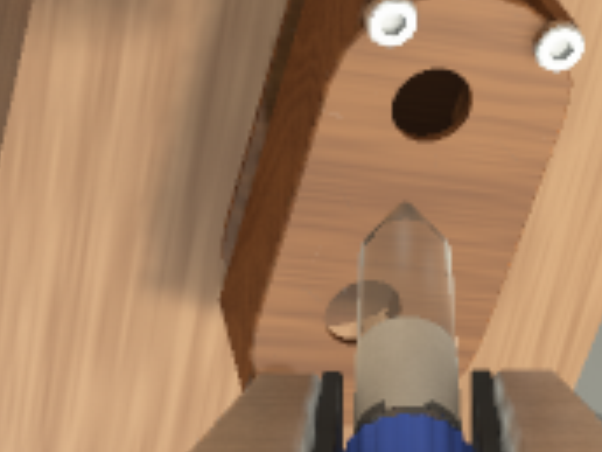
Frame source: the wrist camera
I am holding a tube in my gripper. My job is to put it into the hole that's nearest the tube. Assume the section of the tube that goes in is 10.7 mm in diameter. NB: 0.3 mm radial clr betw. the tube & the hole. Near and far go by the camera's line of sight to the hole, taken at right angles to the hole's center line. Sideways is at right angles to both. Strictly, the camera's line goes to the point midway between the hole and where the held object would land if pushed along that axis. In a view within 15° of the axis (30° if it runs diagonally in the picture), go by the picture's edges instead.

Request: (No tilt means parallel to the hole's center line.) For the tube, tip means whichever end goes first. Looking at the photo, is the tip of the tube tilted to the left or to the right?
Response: To the right.
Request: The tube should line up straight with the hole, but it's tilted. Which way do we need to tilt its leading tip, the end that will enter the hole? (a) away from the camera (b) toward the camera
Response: b
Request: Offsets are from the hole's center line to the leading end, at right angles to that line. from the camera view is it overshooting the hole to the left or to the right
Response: to the left
